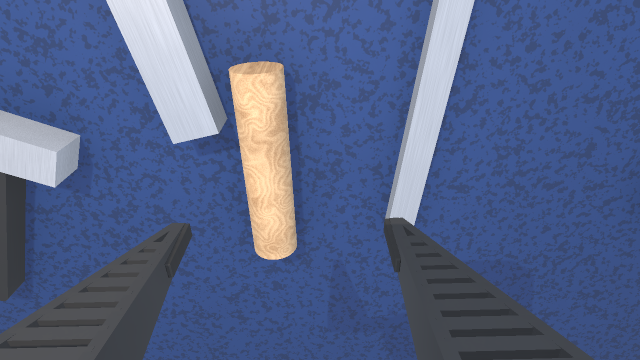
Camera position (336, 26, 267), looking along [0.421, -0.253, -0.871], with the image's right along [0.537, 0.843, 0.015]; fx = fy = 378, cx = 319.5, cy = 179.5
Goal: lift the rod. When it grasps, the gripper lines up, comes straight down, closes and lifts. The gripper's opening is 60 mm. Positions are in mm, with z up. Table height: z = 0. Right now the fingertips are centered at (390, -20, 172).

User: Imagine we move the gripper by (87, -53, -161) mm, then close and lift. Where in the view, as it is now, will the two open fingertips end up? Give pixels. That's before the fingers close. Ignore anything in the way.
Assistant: (270, 211) and (344, 209)

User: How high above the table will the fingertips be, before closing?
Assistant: 11 mm

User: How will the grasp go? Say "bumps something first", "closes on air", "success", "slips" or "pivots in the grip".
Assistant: bumps something first

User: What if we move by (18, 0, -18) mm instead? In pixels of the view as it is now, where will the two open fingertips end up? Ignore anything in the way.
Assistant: (236, 232) and (397, 228)

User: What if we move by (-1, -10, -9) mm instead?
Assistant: (173, 223) and (350, 219)

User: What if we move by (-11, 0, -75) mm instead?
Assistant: (221, 117) and (347, 115)
